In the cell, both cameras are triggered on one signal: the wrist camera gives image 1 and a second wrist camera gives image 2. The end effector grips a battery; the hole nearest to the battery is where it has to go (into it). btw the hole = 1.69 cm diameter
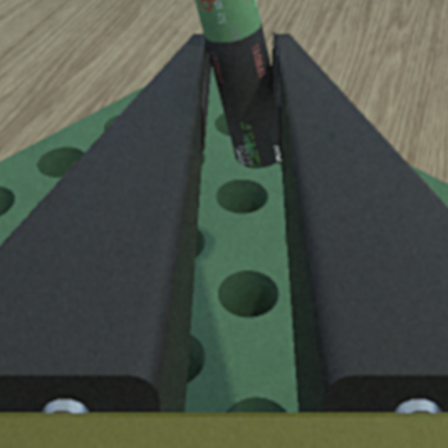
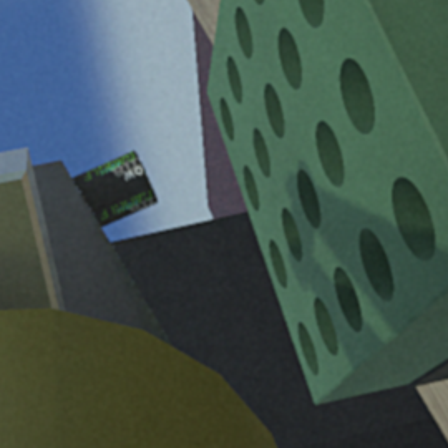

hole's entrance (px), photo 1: (248, 293)
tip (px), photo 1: (262, 151)
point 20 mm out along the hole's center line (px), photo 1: (248, 235)
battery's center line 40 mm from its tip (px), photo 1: (229, 16)
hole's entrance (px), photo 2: (329, 154)
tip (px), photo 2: (147, 175)
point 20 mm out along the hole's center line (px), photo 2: (250, 171)
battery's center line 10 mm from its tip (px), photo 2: (110, 192)
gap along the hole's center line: 44.7 mm
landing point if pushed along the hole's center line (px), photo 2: (323, 136)
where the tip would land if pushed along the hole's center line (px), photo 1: (260, 284)
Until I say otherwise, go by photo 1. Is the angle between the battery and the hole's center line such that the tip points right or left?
right
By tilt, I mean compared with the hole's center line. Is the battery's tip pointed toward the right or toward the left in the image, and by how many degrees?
Toward the right, 12°
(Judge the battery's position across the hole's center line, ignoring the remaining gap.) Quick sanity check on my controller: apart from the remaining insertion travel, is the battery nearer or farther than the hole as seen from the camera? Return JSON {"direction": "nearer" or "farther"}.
{"direction": "farther"}
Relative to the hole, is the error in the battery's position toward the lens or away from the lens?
Away from the lens
